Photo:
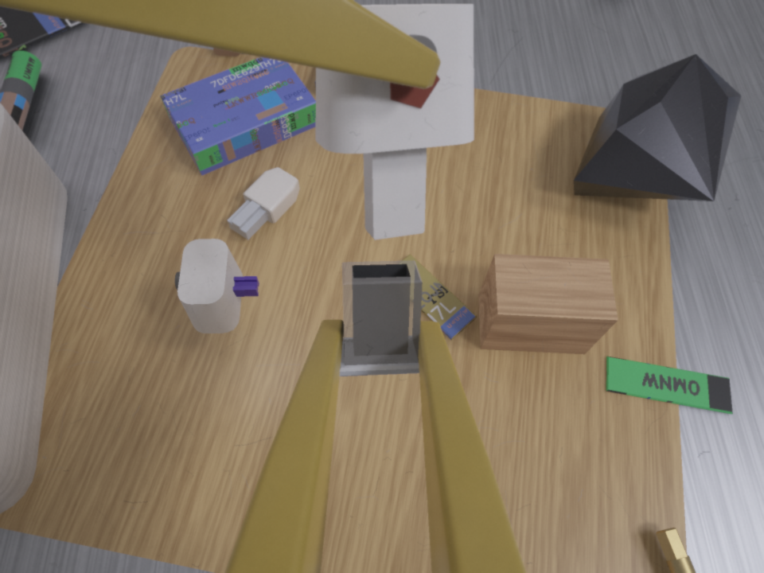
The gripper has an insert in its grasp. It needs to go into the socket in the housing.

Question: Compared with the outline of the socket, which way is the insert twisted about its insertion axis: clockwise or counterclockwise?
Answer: It's twisted counterclockwise.
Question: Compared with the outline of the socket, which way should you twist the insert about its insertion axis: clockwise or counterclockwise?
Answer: Twist it clockwise.
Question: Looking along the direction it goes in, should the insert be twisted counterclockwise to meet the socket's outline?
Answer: No.
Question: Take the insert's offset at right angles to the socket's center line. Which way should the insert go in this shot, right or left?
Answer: It should go left.
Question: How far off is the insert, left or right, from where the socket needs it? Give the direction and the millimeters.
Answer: 3.0 mm right
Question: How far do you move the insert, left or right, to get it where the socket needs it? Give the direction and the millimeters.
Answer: 3.0 mm left
